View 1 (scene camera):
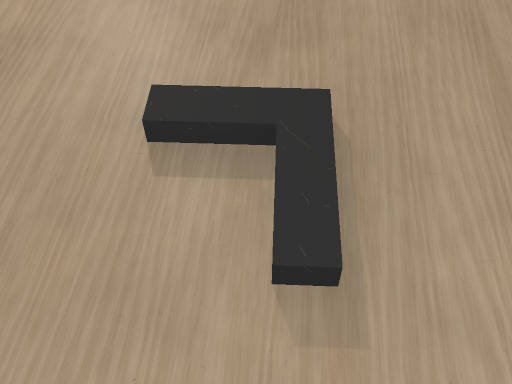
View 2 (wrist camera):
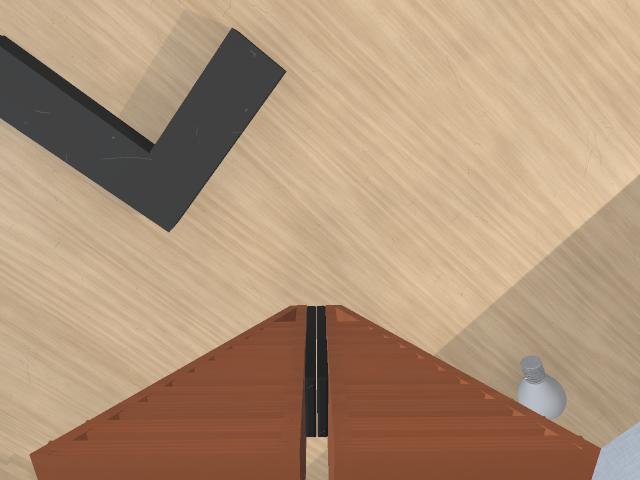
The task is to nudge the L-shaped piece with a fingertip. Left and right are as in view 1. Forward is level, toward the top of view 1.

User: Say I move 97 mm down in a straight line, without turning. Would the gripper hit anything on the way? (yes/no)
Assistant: no
